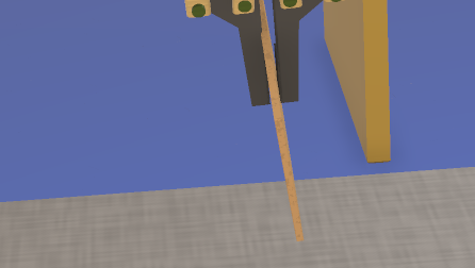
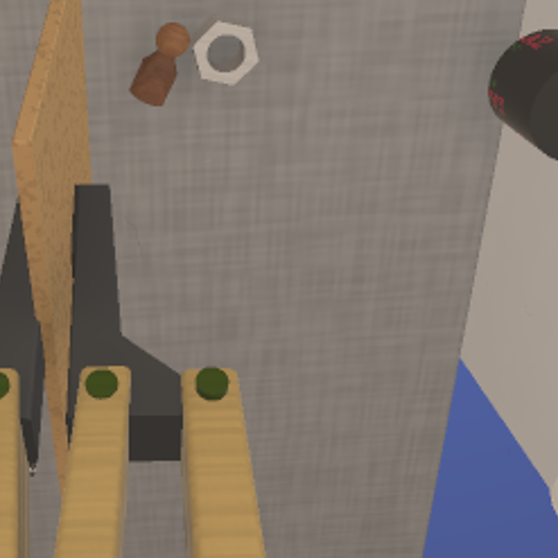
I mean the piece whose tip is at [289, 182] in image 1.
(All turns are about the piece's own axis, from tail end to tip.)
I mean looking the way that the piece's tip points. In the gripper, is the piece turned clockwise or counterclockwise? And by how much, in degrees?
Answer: Clockwise, 4°

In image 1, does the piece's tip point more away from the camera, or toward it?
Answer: Toward

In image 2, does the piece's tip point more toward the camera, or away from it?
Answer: Away
